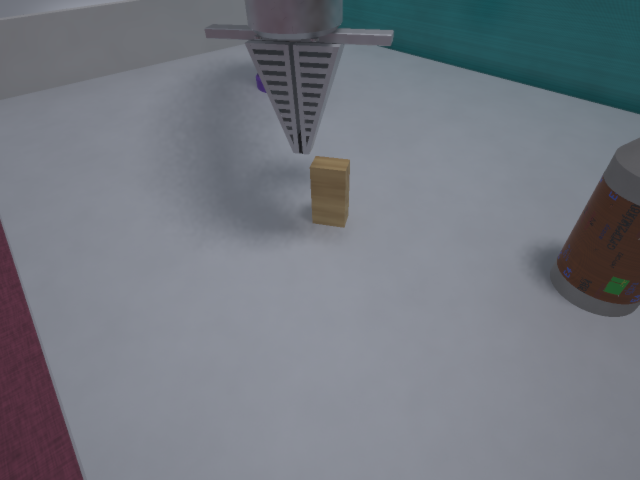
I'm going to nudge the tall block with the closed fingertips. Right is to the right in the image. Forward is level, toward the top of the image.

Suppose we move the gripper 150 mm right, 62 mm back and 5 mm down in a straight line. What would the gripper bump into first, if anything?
Nothing
